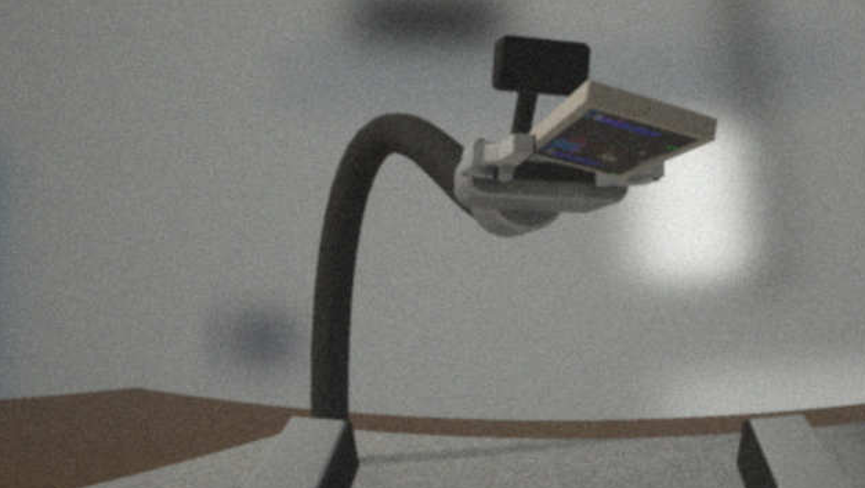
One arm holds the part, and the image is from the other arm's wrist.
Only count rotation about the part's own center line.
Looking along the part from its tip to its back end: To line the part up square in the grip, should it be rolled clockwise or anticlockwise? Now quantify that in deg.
anticlockwise, 11°
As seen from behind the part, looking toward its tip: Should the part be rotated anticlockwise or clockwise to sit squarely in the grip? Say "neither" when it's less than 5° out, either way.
clockwise
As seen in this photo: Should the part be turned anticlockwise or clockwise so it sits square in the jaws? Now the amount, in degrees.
anticlockwise, 11°
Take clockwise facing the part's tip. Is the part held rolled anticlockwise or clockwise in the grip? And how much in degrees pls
clockwise, 11°
